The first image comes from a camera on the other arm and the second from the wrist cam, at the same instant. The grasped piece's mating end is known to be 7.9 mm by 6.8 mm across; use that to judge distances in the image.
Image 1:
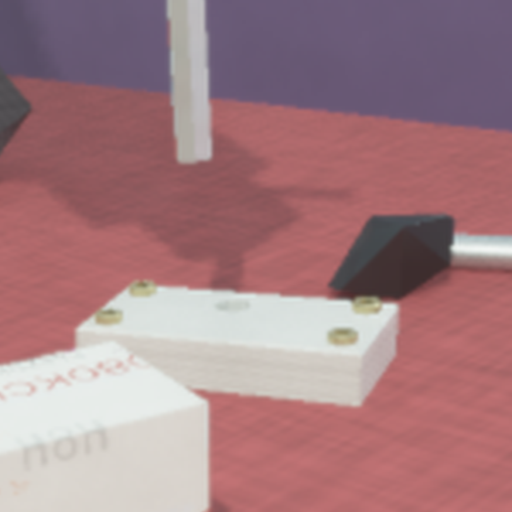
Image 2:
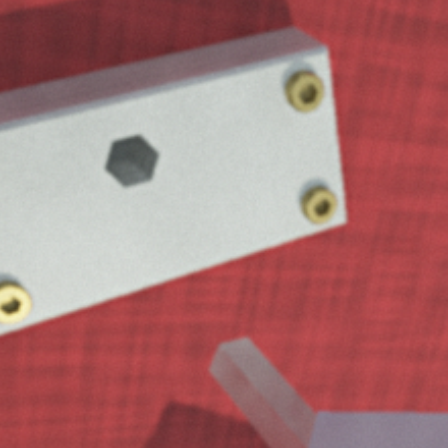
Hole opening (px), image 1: (232, 305)
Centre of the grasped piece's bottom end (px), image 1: (193, 159)
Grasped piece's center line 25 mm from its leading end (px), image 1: (186, 27)
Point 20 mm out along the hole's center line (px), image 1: (232, 216)
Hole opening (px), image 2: (132, 161)
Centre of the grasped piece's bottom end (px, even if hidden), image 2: (235, 361)
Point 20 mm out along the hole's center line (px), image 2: (187, 213)
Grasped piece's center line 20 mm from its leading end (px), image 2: (293, 430)
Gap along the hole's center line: 35.6 mm
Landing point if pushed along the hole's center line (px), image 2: (136, 254)
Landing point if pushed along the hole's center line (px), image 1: (197, 327)

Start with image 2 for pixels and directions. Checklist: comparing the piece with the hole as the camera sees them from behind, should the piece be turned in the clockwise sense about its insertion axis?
No

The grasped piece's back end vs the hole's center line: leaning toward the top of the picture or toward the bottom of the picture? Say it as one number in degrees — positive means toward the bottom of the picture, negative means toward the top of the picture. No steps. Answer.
-4.4

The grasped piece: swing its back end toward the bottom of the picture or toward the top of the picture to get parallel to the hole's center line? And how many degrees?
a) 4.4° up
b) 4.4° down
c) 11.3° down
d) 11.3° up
b

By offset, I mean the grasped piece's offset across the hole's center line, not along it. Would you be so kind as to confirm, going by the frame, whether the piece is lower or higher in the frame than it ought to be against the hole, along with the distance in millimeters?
Lower, 14.8 mm

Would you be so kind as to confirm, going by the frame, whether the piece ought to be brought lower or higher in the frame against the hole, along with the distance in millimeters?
Higher, 14.8 mm
